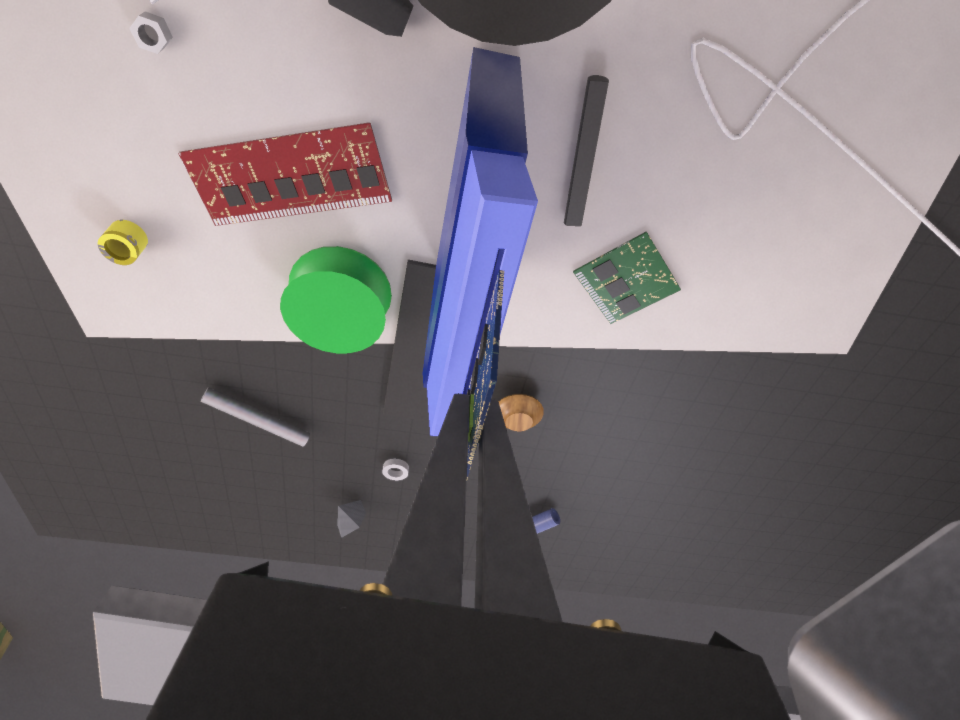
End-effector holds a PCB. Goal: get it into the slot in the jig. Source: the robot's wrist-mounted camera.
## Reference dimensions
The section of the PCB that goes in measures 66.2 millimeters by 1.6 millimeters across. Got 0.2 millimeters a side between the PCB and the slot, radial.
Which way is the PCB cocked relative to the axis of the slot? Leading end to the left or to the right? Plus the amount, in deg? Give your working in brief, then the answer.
Leading end at (480, 352)
30 mm back along its center line: (473, 421)
If it were straight, that would be at (491, 422)
The difference has a component of 17.7 px to the left
At about 3.44 px/mm, that's 17.7 / 3.44 = 5.1 mm
Its back end leans asin(5.1 / 30) = 10° that way, so its leading end points to the right
Final answer: 10° right

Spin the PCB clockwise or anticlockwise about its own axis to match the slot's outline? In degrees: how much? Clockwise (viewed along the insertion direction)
0°

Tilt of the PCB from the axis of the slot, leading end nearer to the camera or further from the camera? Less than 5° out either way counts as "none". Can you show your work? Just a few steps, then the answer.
If it were straight, the PCB would be seen about 44° from end-on
It's seen about 42° from end-on
Its back end leans 44 - 42 = 2° nearer to the camera, so its leading end points further from the camera
Final answer: none
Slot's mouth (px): (481, 331)
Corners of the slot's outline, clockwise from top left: (498, 251), (504, 251), (467, 396), (462, 396)
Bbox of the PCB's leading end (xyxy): [461, 272, 503, 416]
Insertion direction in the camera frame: [-0.11, -0.70, 0.71]
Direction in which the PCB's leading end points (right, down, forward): [0.07, -0.68, 0.73]
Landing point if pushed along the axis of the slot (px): (476, 330)
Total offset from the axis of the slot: 1.6 mm
